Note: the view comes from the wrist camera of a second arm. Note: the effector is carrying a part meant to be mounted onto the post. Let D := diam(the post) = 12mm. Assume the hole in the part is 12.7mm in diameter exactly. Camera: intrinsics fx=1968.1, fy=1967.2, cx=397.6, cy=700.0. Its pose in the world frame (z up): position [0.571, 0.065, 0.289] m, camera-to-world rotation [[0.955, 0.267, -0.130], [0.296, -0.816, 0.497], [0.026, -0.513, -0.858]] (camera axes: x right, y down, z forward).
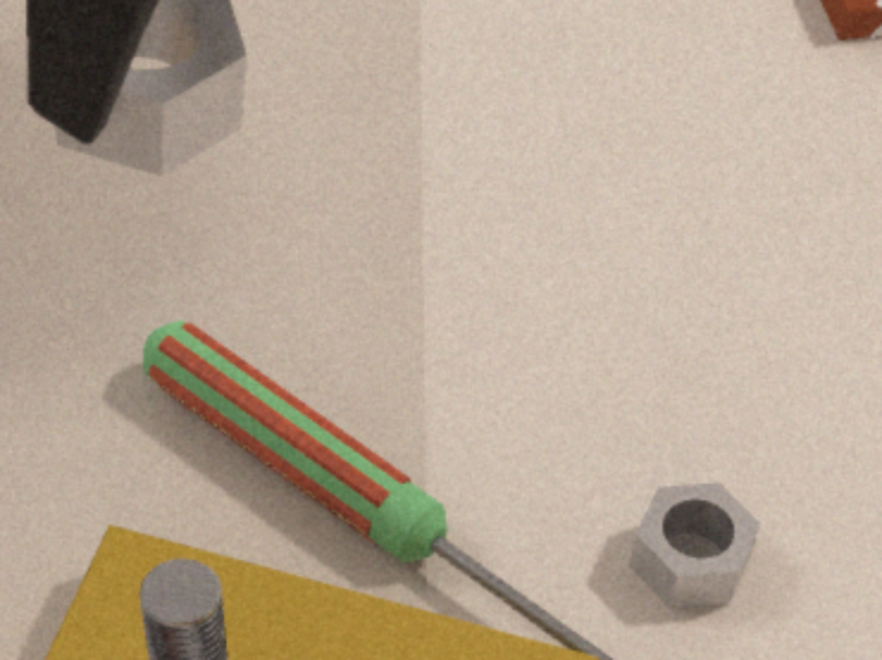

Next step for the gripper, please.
Tilt the part's upper end 5° to the left and 2° further from the camera, pivoting on its lower end. Shift the part 2.1 mm to the left and 3.0 mm nearer to the camera. Then slide it straight on.

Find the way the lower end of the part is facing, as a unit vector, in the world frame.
[-0.10, -0.01, -1.00]

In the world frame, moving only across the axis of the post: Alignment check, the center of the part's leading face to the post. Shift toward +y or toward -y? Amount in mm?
-y, 3.6 mm

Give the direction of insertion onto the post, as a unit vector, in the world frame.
[0.00, 0.00, -1.00]

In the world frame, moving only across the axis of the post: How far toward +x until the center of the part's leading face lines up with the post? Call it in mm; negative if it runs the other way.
-0.6
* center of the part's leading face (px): (140, 100)
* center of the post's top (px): (180, 590)
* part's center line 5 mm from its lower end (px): (141, 64)
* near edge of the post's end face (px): (184, 624)
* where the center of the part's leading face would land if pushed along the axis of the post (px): (192, 572)
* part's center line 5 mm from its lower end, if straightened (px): (136, 63)
